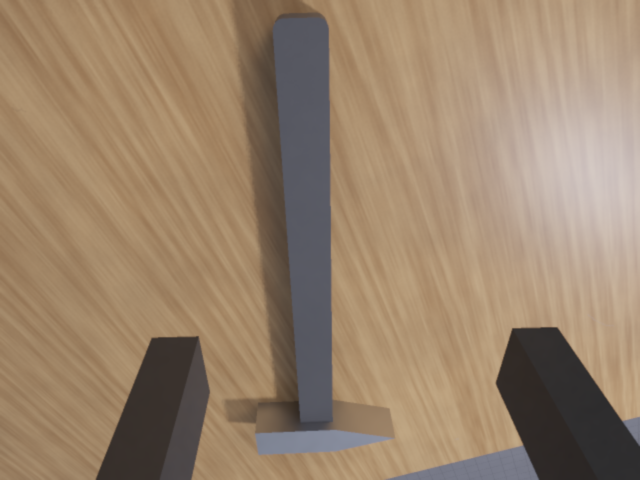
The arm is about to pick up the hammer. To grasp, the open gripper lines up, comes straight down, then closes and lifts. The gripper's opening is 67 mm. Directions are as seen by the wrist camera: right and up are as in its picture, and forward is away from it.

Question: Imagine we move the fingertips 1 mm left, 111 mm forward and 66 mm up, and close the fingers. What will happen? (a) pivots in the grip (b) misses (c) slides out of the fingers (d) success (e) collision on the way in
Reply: a

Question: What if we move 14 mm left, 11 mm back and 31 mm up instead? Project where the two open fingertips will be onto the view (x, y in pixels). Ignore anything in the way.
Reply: (121, 221) and (454, 214)
